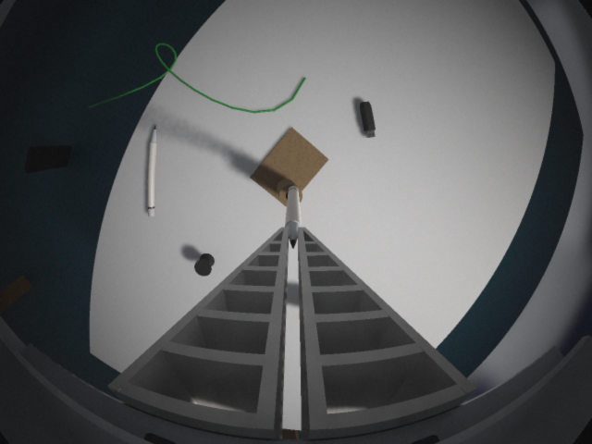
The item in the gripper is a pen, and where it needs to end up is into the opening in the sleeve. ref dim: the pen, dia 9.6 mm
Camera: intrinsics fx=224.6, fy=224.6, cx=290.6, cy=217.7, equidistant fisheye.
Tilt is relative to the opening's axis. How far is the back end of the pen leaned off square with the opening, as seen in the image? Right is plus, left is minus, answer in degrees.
-6°
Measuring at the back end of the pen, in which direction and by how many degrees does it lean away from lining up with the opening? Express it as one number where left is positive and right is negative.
+6°
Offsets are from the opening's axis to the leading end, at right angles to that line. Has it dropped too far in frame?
No
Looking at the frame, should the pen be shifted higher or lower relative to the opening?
Lower
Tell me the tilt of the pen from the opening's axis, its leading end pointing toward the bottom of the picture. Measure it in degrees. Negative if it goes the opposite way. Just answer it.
-4
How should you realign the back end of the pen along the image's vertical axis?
Tilt it up
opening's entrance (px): [290, 196]
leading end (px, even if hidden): [293, 190]
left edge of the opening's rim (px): [285, 196]
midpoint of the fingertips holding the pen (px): [293, 235]
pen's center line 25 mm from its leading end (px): [293, 197]
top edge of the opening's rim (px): [290, 191]
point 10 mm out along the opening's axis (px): [292, 198]
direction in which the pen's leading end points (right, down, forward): [0.01, -0.34, 0.94]
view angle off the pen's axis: 13 degrees
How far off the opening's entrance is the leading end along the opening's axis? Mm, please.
Unclear from nearly end-on: probably 0 to 11 mm. A look from the side would settle it.
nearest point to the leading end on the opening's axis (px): [291, 196]
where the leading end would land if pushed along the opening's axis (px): [293, 190]
